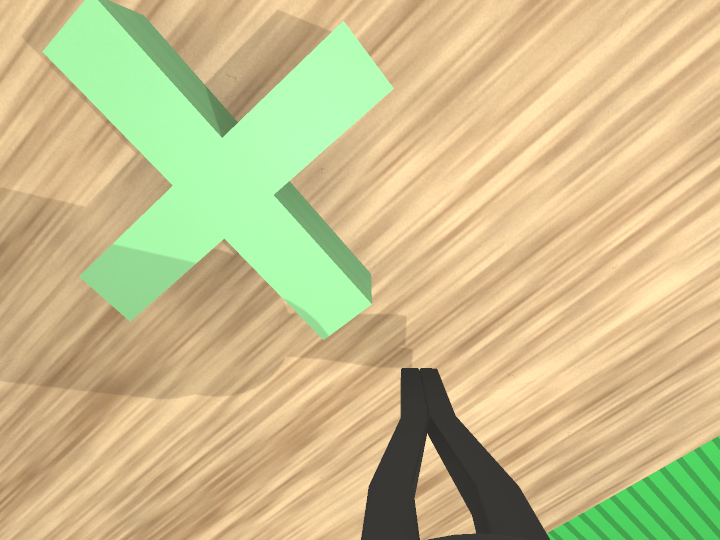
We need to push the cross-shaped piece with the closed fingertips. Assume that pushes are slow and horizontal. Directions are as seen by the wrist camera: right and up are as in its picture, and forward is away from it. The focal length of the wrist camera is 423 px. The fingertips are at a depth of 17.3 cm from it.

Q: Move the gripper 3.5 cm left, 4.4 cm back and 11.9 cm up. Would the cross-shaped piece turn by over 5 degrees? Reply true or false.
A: true

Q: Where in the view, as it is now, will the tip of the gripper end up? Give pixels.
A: [322, 23]

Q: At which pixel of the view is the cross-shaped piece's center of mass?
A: [236, 183]

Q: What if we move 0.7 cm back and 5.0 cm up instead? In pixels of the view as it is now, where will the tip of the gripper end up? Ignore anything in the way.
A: [421, 254]

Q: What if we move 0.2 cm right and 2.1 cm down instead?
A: [423, 429]
